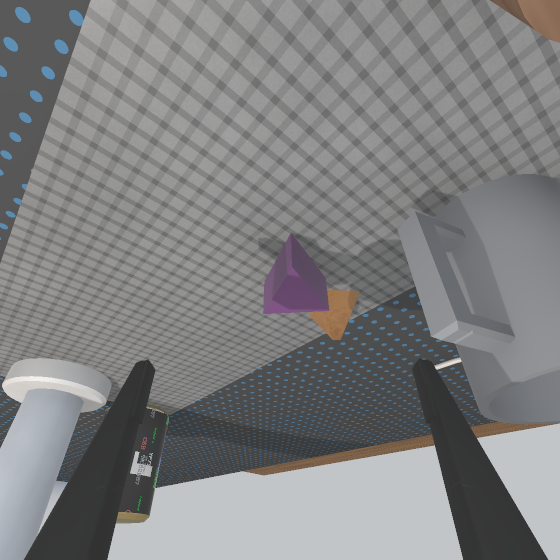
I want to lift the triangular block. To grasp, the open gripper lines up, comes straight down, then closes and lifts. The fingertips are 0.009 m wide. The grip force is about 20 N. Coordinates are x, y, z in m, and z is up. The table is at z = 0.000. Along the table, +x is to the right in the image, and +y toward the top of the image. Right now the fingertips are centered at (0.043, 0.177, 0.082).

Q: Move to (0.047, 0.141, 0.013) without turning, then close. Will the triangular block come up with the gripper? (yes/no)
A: yes
